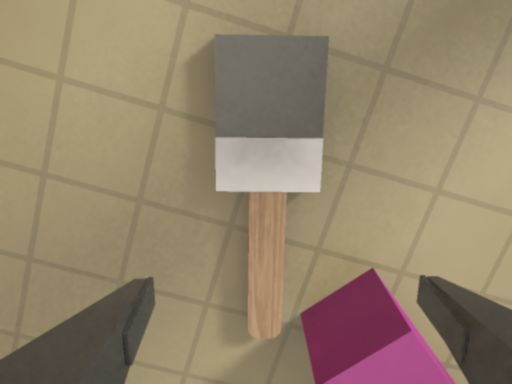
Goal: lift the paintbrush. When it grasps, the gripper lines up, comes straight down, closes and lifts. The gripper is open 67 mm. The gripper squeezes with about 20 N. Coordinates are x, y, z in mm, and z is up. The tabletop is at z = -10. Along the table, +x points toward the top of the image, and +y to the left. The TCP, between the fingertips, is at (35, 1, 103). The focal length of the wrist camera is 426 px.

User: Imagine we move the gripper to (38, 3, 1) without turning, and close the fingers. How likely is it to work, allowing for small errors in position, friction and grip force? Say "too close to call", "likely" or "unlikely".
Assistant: too close to call

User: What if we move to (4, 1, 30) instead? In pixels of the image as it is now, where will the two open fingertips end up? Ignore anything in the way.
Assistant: (194, 270) and (346, 268)

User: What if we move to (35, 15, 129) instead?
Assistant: (50, 359) and (394, 356)

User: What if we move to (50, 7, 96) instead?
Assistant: (133, 225) and (389, 224)

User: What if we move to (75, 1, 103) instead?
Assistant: (142, 135) and (436, 134)

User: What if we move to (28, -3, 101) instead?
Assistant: (174, 311) and (426, 309)

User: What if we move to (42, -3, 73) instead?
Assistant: (183, 222) and (393, 221)
